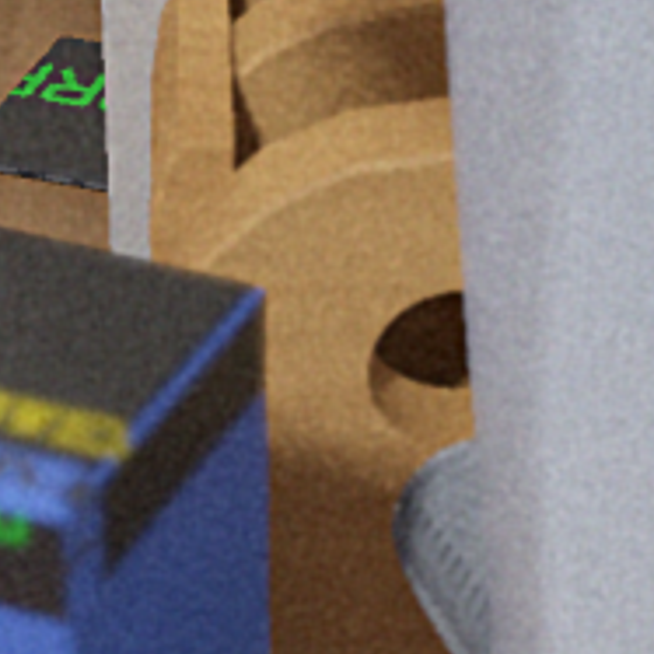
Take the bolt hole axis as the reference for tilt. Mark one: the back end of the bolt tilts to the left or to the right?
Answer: right
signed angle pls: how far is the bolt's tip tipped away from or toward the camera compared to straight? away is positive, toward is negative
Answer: +6°
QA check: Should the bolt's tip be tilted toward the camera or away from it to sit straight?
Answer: The tip should be tilted 6° toward the camera.
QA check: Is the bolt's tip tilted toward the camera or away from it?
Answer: The tip is tilted 6° away from the camera.
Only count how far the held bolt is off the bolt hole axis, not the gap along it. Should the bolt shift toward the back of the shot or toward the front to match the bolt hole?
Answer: Toward the back
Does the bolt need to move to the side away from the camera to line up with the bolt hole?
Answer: Yes
